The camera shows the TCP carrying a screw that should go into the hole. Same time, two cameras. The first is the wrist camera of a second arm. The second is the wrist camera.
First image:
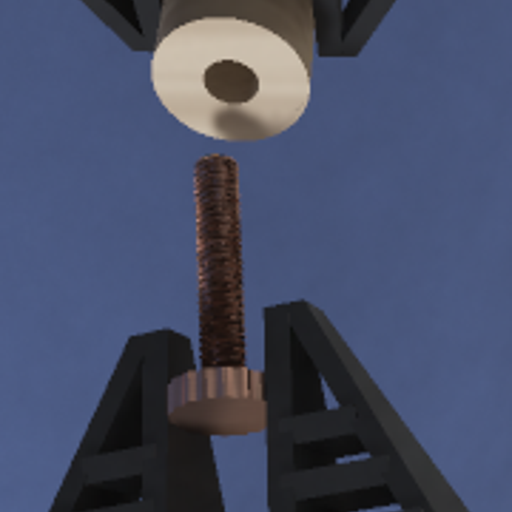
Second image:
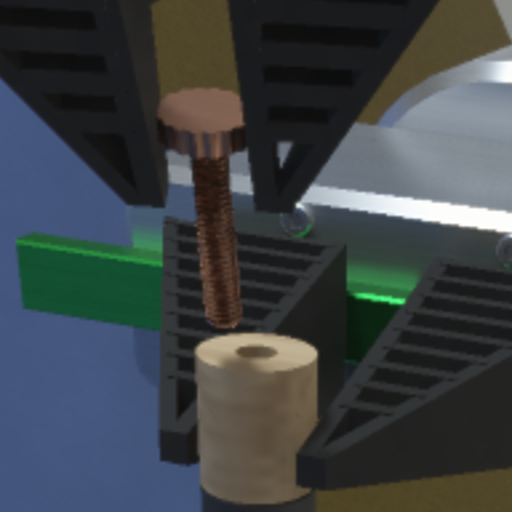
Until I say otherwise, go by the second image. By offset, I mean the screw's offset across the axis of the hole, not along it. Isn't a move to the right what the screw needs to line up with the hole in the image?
Yes
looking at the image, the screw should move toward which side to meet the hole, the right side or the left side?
the right side
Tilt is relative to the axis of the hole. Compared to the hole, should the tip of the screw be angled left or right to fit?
Left.
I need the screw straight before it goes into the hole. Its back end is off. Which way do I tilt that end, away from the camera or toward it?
Away from the camera.
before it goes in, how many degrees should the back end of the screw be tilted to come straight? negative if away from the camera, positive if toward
-17°
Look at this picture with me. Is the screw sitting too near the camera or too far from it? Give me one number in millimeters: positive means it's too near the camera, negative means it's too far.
+4.0 mm
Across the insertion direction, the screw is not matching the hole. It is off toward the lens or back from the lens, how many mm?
Toward the lens, 4.0 mm.
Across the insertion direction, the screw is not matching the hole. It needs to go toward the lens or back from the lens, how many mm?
Back from the lens, 4.0 mm.
